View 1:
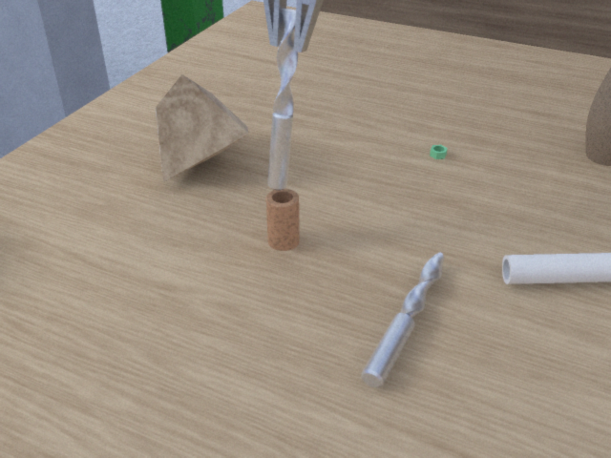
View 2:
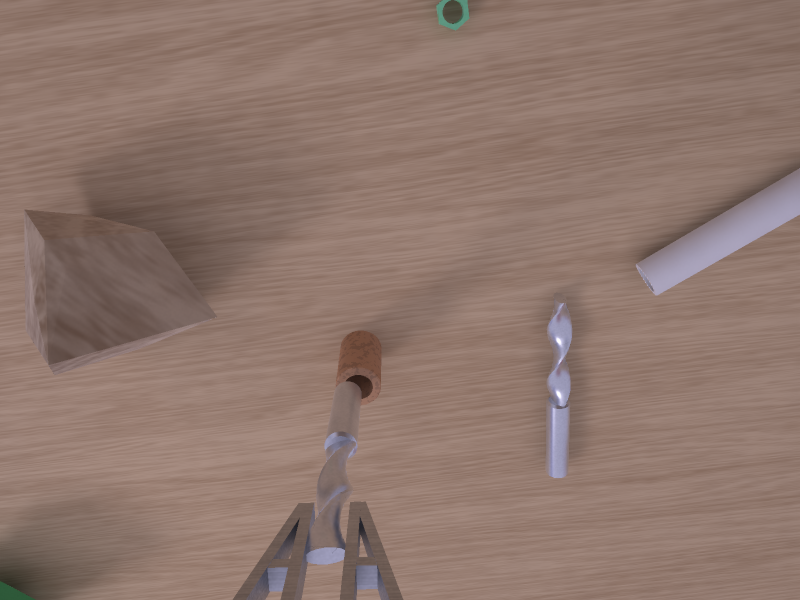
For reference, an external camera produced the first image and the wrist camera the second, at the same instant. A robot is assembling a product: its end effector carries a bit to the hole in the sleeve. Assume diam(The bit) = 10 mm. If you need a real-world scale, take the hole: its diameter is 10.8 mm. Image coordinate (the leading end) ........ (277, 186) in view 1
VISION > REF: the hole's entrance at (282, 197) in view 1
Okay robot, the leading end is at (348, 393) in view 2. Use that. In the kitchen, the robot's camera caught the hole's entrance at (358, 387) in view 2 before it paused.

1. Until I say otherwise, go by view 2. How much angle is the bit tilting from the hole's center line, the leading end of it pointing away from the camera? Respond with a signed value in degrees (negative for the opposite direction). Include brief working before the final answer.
Leading end at (348, 393)
50 mm back along its center line: (338, 466)
If it were straight, that would be at (338, 490)
The difference has a component of 22.4 px nearer to the camera
At about 2.68 px/mm, that's 22.4 / 2.68 = 8.4 mm
Its tail end leans asin(8.4 / 50) = 10° that way, so its leading end points further from the camera
So: 10
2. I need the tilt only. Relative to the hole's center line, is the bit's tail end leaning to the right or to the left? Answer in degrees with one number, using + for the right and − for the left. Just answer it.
-1
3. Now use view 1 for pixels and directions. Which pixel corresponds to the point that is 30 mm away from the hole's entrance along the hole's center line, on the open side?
(280, 146)
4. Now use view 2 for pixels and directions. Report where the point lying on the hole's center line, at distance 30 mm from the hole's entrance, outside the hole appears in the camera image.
(354, 438)
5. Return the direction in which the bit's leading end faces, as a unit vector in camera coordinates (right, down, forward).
[-0.03, -0.28, 0.96]
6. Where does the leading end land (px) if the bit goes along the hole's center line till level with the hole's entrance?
(348, 385)
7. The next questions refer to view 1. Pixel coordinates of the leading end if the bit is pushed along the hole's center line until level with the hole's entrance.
(277, 194)
